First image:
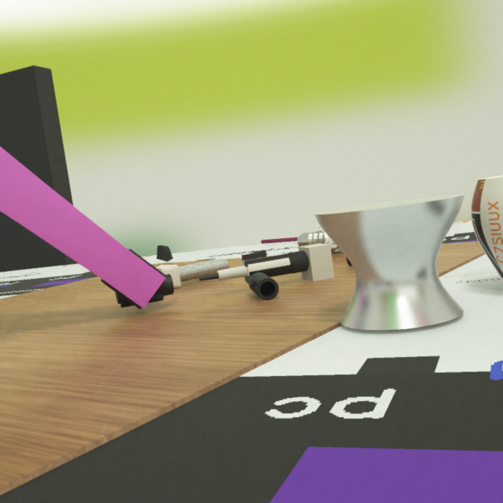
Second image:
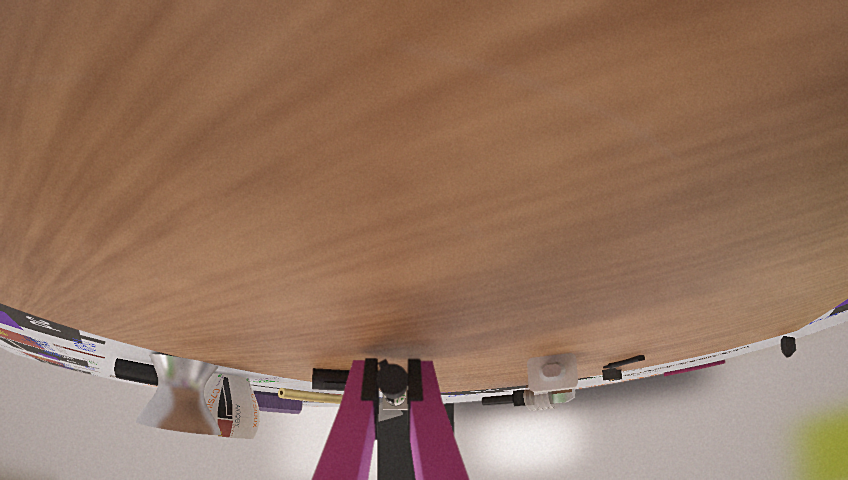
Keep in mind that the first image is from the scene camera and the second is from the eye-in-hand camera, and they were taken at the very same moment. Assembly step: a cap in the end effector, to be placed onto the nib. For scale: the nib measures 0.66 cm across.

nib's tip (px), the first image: (199, 279)
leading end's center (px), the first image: (171, 284)
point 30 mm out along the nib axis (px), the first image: (147, 288)
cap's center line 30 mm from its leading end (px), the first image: (118, 293)
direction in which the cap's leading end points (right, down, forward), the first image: [0.94, -0.16, 0.29]
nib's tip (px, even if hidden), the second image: (394, 388)
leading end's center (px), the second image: (393, 385)
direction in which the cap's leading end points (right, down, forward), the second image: [-0.04, 0.42, 0.91]
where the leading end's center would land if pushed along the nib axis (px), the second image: (394, 388)
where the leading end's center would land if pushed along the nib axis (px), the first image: (199, 279)
